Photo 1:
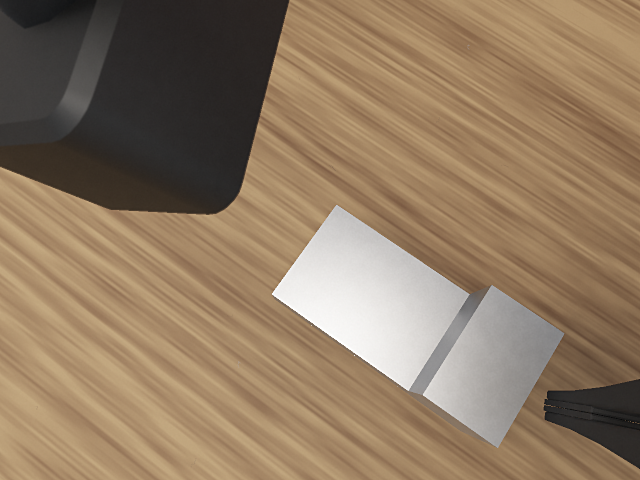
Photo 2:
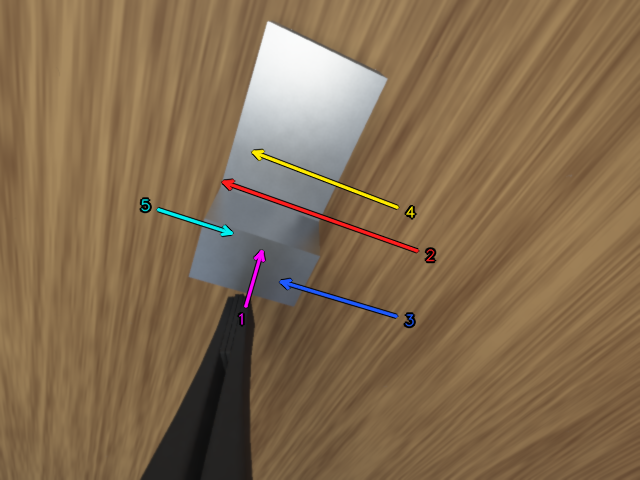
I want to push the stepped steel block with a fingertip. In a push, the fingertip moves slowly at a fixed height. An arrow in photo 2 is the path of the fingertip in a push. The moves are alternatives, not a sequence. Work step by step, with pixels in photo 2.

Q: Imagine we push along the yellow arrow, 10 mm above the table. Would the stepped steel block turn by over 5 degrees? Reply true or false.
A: Center of mass: (277, 189)
Path: (397, 207) to (253, 152)
Looking along the push, its line passes 10 mm right of the center of mass.
Pushing on the right turns it counterclockwise.
Answer: true

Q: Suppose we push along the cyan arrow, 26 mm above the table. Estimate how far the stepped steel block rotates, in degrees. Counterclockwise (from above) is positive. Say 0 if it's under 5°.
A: Center of mass: (277, 189)
Path: (158, 209) to (231, 233)
Looking along the push, its line passes 19 mm right of the center of mass.
Pushing on the right turns it counterclockwise.
Answer: 16
